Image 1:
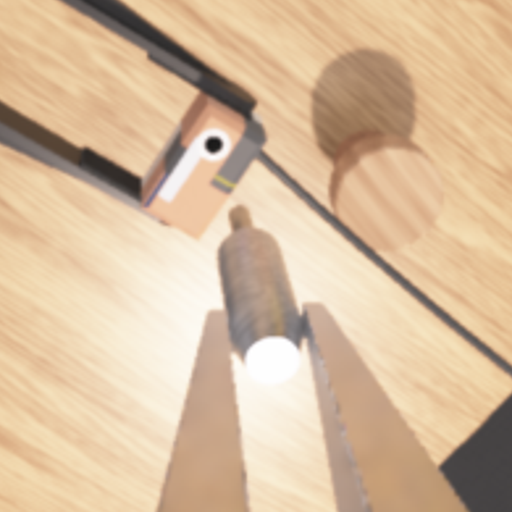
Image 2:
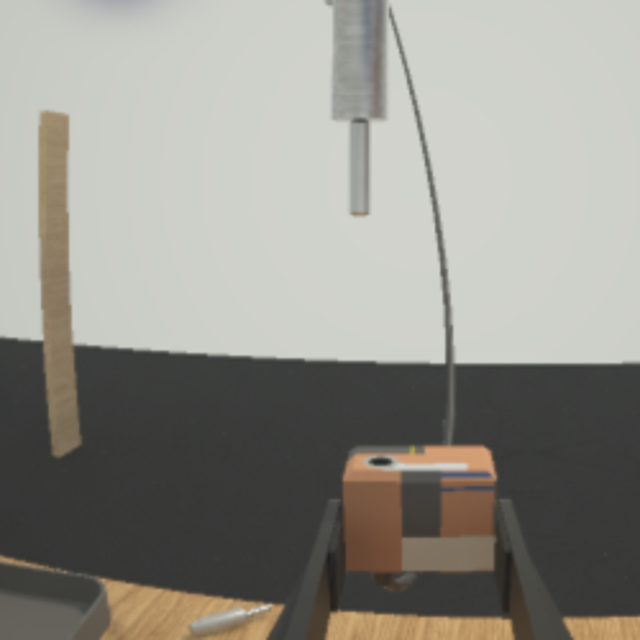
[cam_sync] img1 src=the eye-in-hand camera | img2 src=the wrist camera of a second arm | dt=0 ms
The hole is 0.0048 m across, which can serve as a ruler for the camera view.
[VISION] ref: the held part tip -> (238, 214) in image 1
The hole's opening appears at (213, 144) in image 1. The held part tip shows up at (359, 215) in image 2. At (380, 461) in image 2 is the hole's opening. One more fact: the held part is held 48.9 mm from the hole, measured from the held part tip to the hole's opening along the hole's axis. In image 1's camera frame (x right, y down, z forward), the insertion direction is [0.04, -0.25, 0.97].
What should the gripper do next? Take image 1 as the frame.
Shift the held part 3.0 mm left and 2.2 mm to the far side. Then slide it straight in.
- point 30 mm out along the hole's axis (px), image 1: (219, 191)
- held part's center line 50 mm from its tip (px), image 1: (272, 359)
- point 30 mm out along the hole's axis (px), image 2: (379, 315)
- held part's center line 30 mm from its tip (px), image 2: (360, 57)
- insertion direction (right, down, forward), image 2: [0.00, 1.00, 0.03]
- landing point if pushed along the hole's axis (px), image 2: (362, 460)
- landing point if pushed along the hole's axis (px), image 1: (225, 133)
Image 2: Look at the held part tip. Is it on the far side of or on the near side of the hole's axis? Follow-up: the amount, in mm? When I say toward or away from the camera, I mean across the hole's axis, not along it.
far side, 1.1 mm
